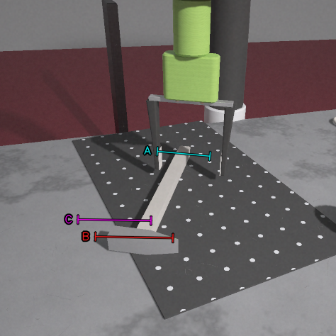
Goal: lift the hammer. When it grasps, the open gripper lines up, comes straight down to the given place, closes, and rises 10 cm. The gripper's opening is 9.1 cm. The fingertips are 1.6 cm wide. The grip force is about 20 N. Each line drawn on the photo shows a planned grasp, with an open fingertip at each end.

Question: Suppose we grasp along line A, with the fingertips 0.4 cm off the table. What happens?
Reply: It swings in the fingers, since they grip too far from its center of mass.
